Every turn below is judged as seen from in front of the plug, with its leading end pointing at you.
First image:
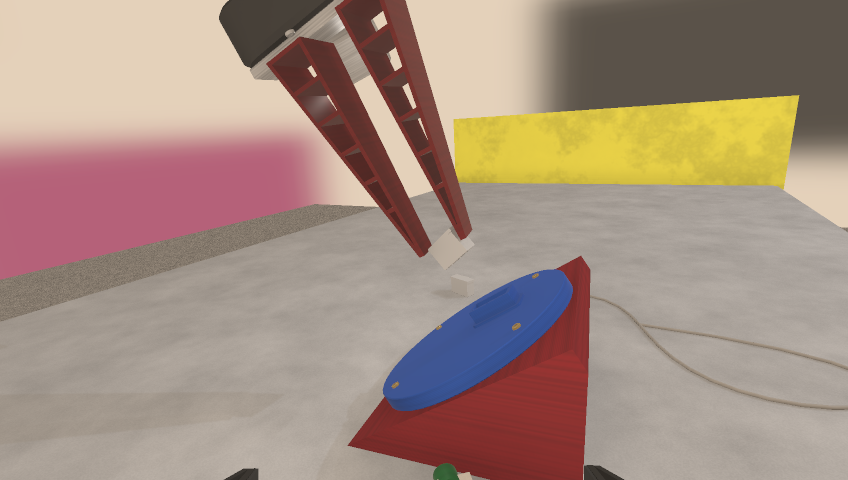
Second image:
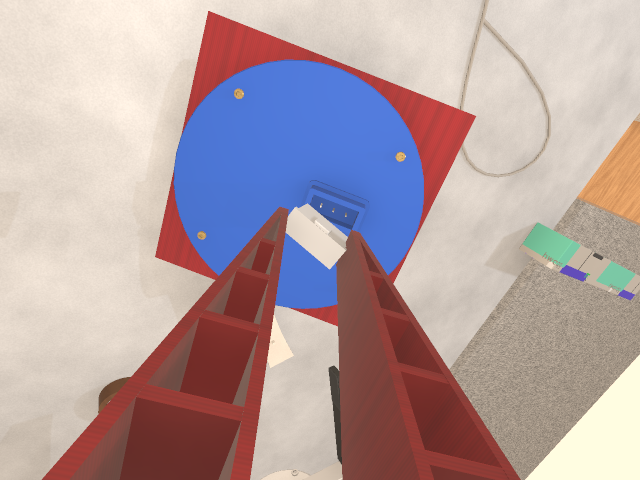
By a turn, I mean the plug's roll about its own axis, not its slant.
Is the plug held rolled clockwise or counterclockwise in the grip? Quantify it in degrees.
counterclockwise, 18 deg
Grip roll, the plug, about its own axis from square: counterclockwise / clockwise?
counterclockwise
